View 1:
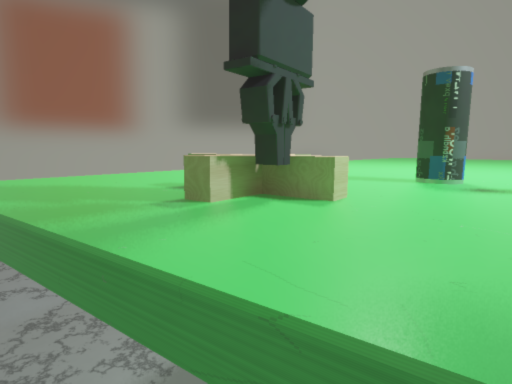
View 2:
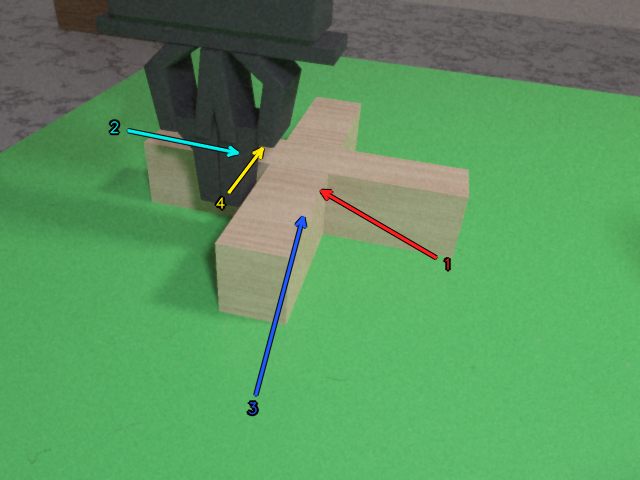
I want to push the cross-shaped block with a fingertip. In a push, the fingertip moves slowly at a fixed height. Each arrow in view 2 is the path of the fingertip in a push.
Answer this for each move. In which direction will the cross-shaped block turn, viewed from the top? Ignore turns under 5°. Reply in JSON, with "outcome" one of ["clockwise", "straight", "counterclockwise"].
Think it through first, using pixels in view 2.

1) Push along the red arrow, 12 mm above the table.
Center of mass: (304, 186)
Path: (435, 257) to (322, 191)
Looking along the push, its line passes 10 mm right of the center of mass.
Pushing on the right turns it counterclockwise.
Answer: {"outcome": "counterclockwise"}
